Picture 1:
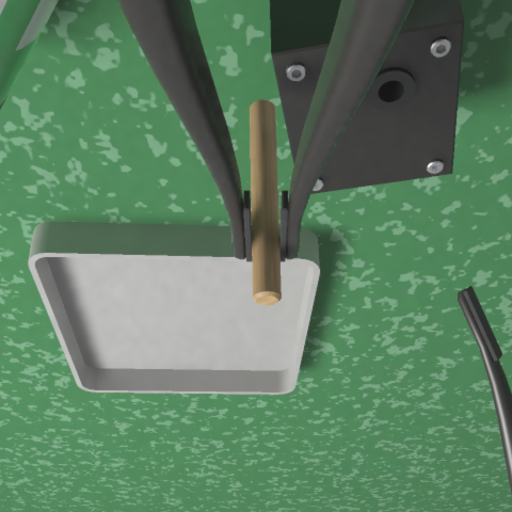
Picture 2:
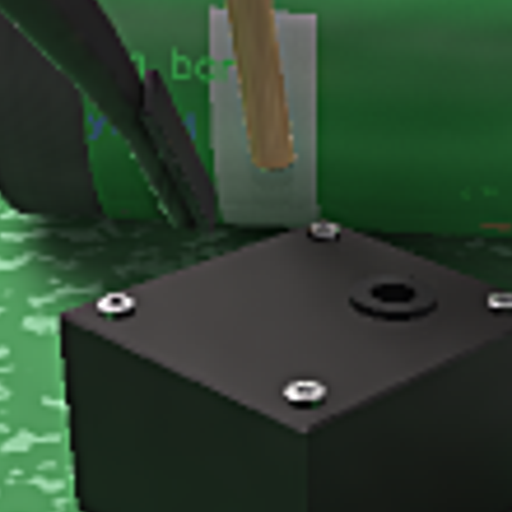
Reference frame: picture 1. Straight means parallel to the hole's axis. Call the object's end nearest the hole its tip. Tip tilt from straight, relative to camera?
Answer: 9° toward the camera.
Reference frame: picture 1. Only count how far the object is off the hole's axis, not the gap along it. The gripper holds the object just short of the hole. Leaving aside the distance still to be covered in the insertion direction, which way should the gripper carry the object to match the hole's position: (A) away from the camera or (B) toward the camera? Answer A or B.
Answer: A
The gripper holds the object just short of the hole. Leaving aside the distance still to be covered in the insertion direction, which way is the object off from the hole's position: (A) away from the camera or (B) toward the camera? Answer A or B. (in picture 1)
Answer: B
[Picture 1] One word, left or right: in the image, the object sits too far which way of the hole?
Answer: left
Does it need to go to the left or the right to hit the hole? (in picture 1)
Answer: right
